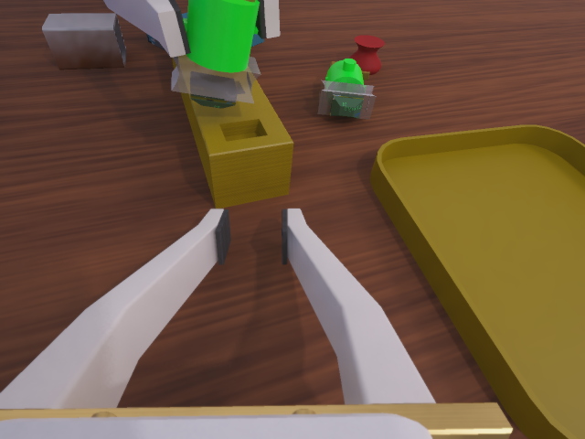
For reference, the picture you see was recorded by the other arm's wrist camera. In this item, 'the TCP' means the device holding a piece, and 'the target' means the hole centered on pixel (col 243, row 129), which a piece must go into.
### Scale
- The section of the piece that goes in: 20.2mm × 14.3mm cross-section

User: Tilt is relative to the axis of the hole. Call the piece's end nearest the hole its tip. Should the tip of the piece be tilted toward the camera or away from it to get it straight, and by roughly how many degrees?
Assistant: Away from the camera, 2°
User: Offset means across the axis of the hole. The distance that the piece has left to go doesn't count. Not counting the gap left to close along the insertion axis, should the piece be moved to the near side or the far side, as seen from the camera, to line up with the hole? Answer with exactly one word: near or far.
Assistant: near
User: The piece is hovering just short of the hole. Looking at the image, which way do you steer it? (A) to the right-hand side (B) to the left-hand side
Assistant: A
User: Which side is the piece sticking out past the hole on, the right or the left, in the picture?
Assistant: left
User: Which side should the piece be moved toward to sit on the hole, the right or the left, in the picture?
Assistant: right
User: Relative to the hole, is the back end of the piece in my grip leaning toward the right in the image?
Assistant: Yes
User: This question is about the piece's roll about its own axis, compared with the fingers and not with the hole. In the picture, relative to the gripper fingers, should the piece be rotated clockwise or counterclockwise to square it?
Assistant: It should be rotated counterclockwise.
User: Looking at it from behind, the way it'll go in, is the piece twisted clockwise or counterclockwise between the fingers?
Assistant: clockwise
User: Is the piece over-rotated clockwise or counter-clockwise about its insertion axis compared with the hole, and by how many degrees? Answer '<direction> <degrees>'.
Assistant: clockwise 8
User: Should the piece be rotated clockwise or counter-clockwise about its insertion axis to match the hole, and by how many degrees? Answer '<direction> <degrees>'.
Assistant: counter-clockwise 8
